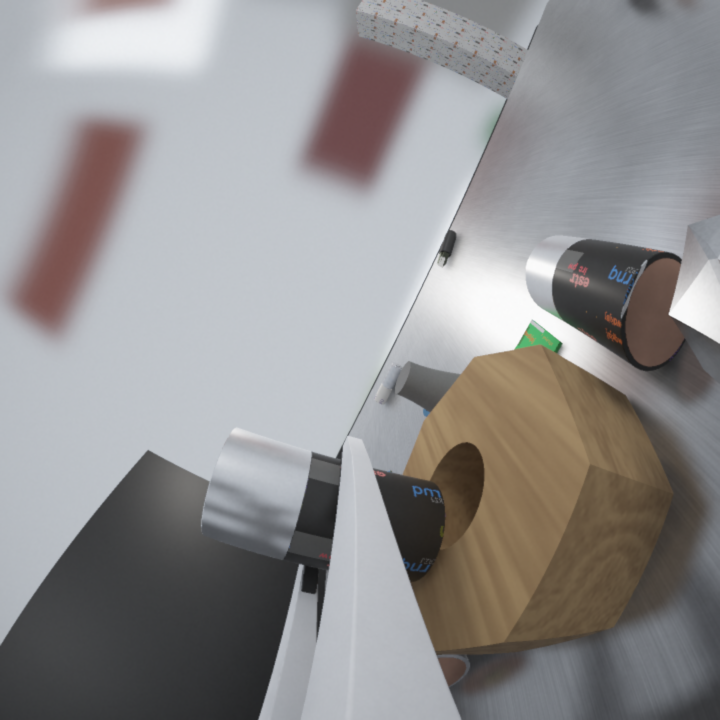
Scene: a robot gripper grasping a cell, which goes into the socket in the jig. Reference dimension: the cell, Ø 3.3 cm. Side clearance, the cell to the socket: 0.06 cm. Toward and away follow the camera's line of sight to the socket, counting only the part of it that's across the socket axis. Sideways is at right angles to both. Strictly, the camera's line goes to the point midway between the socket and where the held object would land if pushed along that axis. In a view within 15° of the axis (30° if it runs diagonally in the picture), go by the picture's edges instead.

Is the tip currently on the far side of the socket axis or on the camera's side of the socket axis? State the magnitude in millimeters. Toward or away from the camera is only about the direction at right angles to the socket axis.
6.2 mm to the far side
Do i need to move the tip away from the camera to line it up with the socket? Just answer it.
no
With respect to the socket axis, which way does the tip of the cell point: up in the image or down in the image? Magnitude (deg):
5° up
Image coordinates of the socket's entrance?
(449, 495)
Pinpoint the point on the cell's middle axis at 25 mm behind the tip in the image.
(340, 516)
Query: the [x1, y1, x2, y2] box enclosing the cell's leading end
[396, 480, 446, 582]
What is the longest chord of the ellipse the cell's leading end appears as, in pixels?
103
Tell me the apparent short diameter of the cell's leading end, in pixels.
46
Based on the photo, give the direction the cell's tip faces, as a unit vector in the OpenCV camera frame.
[0.94, 0.31, 0.13]
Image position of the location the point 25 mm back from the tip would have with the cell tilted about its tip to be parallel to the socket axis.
(342, 509)
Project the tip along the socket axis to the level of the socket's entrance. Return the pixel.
(427, 533)
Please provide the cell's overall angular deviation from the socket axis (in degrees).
5
